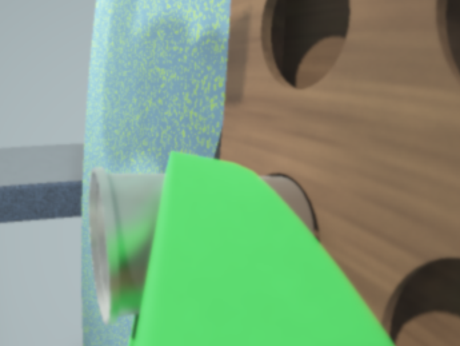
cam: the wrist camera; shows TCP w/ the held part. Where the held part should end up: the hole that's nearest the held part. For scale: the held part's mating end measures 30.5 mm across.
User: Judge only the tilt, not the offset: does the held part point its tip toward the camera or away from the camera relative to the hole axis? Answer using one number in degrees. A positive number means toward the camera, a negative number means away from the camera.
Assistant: 2
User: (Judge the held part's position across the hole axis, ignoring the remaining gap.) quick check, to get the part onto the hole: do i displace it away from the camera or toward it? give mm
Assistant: away from the camera, 3.4 mm
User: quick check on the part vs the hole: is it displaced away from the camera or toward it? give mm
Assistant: toward the camera, 3.4 mm
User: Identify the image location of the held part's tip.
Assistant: [280, 231]
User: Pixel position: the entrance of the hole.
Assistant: [277, 238]
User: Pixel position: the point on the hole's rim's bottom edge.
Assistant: [282, 303]
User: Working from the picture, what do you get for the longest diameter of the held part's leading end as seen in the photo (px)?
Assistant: 107
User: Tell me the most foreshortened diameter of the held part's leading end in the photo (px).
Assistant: 58
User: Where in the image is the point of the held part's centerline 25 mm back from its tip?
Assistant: [198, 238]
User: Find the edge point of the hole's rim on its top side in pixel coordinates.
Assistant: [269, 173]
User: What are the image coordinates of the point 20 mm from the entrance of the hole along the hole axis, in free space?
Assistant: [215, 245]
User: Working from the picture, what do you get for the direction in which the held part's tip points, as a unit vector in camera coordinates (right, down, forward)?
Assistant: [0.95, -0.08, 0.32]
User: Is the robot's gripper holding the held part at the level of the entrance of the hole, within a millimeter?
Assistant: yes
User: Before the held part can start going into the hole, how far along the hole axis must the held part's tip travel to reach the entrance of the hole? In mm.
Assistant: 0.8 mm
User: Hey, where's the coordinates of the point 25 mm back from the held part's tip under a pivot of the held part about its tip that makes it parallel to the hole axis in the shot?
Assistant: [200, 239]
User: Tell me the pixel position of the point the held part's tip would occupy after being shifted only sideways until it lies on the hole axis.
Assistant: [274, 239]
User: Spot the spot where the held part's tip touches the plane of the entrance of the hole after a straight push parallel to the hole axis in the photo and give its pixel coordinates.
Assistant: [283, 231]
